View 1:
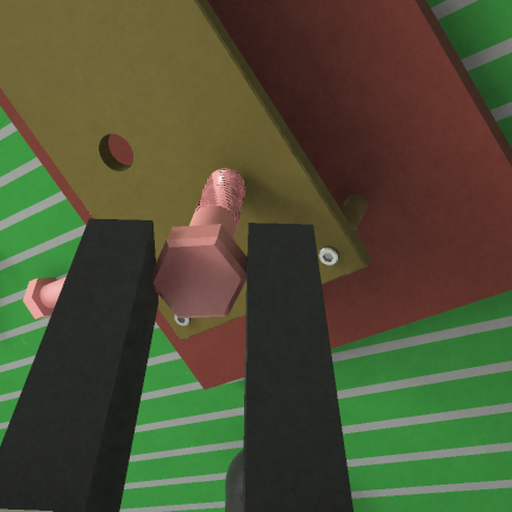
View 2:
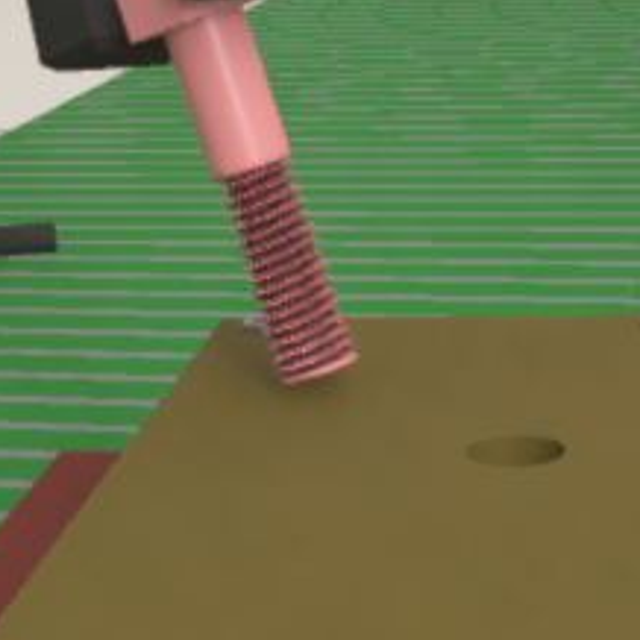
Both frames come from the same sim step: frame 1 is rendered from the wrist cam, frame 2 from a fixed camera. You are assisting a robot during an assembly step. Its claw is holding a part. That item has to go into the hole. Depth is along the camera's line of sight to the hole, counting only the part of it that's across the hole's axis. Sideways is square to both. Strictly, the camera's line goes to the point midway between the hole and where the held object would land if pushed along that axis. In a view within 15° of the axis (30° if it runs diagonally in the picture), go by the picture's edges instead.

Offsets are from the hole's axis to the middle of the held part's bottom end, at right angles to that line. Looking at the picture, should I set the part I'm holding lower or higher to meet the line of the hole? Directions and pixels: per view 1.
higher

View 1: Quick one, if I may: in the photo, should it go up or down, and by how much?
Up, 19 mm

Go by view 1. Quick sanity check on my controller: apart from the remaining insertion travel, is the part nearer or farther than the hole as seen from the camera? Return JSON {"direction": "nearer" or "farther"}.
{"direction": "nearer"}

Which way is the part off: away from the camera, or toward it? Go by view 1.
toward

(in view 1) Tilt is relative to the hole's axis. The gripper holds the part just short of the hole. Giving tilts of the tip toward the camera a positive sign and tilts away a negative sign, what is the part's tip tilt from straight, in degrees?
-16°
